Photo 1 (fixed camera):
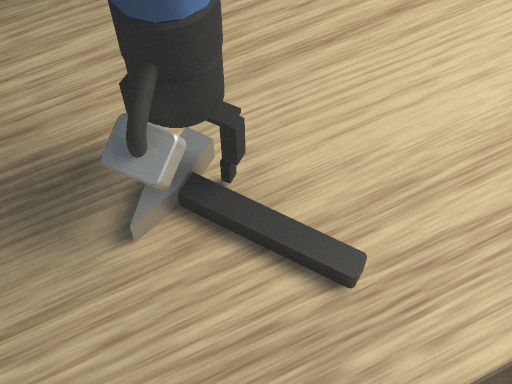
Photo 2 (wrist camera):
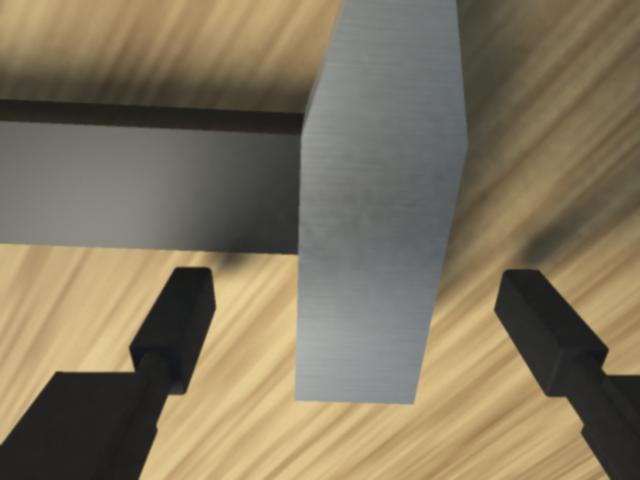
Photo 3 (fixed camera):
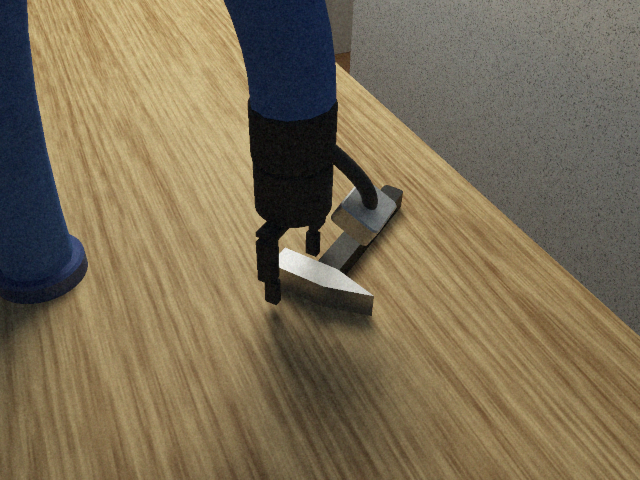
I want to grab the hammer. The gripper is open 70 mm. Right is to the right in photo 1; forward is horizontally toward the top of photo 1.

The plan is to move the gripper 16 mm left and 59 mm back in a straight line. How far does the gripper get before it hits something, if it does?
About 10 mm
